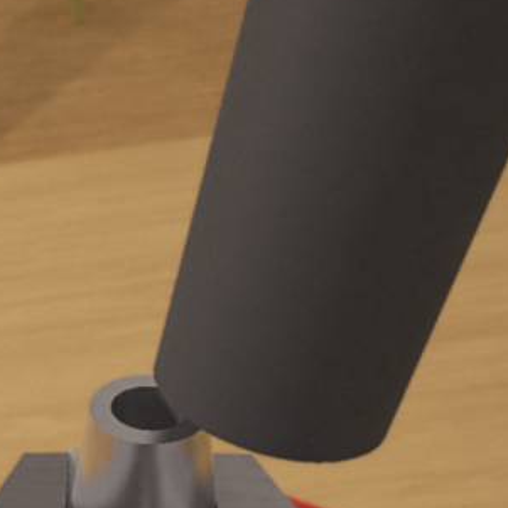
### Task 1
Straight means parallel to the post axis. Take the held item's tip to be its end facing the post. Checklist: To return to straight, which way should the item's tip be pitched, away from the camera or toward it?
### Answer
The tip should be pitched 6.3° away from the camera.
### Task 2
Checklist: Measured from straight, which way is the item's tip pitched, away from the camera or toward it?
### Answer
The tip is pitched 6.3° toward the camera.
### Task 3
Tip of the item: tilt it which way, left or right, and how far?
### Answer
9.5° to the right
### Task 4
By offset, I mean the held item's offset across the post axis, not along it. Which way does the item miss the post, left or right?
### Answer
right
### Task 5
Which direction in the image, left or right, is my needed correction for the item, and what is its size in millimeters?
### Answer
Left, 7 mm
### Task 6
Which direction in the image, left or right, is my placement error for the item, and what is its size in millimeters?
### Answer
Right, 7 mm
